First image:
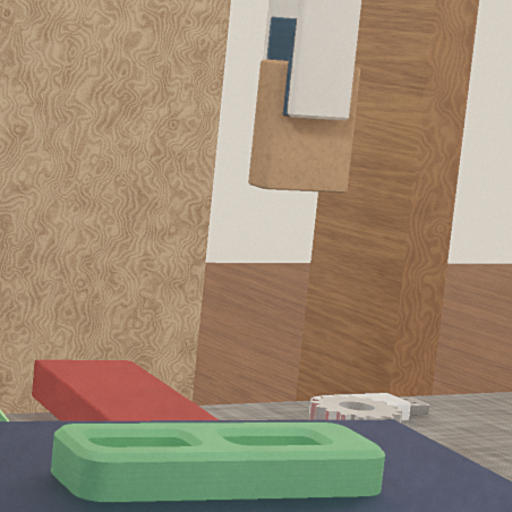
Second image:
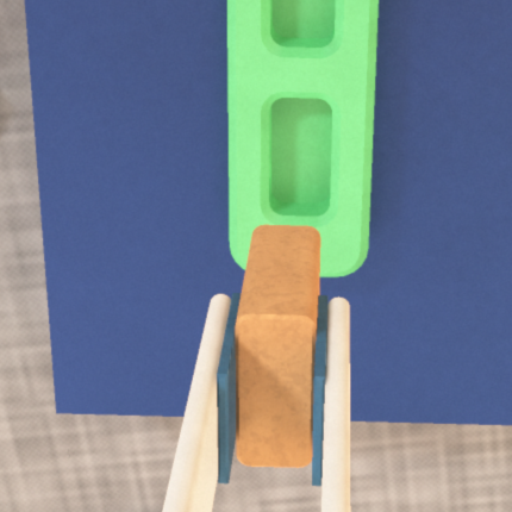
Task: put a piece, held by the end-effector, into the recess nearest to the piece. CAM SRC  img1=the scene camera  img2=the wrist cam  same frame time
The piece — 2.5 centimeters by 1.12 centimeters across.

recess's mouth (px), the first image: (274, 436)
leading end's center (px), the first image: (297, 188)
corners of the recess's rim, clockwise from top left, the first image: (217, 429), (308, 429), (330, 443), (238, 443)
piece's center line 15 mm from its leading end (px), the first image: (303, 132)
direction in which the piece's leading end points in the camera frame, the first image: [-0.08, 0.98, 0.15]
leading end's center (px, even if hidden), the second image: (285, 293)
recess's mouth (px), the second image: (300, 161)
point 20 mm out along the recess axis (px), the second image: (296, 194)
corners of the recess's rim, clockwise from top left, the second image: (269, 99), (332, 101), (329, 219), (268, 218)
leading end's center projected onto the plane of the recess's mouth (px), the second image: (300, 157)
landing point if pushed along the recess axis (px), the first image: (271, 436)

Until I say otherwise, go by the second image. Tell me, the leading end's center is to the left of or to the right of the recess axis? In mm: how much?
left, 0.1 mm

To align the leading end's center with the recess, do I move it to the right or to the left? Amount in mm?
right, 0.1 mm

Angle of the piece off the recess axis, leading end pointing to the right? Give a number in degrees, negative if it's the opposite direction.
0

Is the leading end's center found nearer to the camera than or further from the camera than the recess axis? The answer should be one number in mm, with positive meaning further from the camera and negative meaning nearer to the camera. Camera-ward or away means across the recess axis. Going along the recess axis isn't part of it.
-0.9

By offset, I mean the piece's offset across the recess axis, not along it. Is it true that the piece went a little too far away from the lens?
No
